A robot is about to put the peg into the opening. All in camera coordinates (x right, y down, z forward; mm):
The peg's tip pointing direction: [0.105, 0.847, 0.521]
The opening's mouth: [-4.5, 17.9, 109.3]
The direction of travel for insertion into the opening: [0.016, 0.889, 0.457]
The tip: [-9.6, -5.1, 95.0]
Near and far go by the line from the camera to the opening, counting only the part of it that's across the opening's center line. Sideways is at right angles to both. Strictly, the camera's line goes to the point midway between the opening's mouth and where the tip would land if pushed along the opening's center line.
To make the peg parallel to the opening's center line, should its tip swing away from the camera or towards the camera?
towards
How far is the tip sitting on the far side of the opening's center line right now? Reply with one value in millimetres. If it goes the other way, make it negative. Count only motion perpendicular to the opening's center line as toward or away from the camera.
-1.8
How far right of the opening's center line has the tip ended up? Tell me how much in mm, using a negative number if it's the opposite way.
-4.8
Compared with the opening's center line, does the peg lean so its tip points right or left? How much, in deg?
5° right
